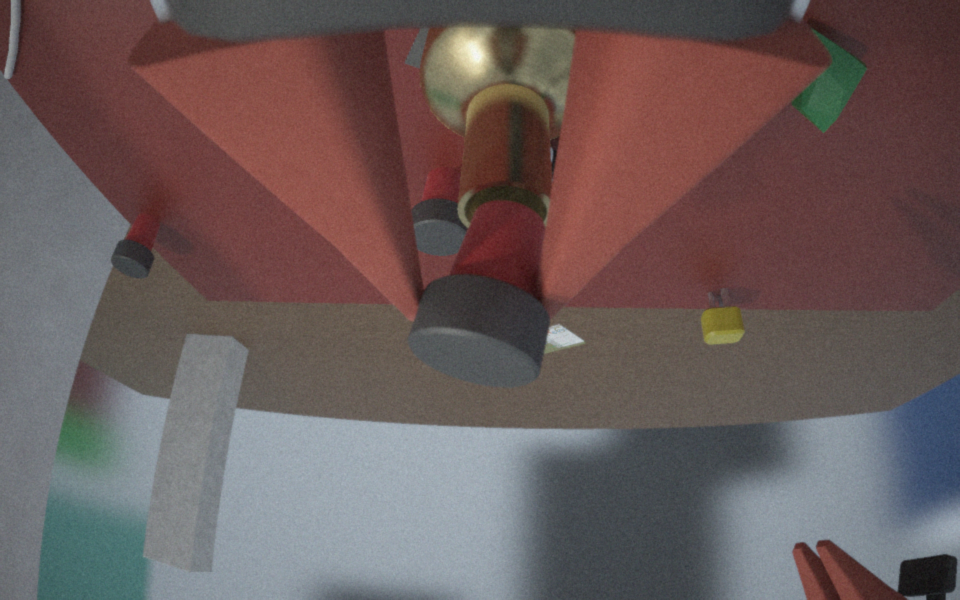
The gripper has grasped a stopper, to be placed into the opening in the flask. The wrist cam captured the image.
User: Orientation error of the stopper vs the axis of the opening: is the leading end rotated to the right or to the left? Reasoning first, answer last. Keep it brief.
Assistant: Leading end at [509, 224]
30 mm back along its center line: [485, 313]
If it were straight, that would be at [507, 316]
The difference has a component of 21.9 px to the left
At about 3.8 px/mm, that's 21.9 / 3.8 = 5.8 mm
Its rear end leans asin(5.8 / 30) = 11° that way, so its leading end points to the right
Final answer: Right

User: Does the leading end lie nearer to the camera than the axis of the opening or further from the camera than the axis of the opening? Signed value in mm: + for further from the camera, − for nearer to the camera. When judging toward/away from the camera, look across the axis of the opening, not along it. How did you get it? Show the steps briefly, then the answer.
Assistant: Leading end at [509, 224], opening at [505, 212]
Gap along the axis ≈ 4.2 mm
Pushed straight in, it lands at [509, 213]
Its miss has a component of 0.6 px further from the camera
Scale that way ≈ 2.04 px/mm
Offset = 0.6 / 2.04 = 0.3 mm
Final answer: 0.3

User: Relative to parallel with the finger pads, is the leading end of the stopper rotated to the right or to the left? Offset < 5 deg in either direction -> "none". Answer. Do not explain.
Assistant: Right

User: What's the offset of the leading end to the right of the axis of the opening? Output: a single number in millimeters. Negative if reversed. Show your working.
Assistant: Leading end at [509, 224], opening at [505, 212]
Gap along the axis ≈ 4.2 mm
Pushed straight in, it lands at [509, 213]
Its miss has a component of 4.1 px to the right
Scale that way ≈ 3.35 px/mm
Offset = 4.1 / 3.35 = 1.2 mm
Final answer: 1.2

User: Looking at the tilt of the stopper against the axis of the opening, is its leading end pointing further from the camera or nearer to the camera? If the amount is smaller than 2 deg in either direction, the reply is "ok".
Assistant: ok
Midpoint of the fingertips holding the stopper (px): [480, 314]
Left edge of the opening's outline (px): [464, 211]
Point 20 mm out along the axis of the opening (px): [504, 269]
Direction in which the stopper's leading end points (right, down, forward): [0.24, -0.86, 0.45]
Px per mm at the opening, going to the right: 3.4
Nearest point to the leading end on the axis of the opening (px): [505, 224]
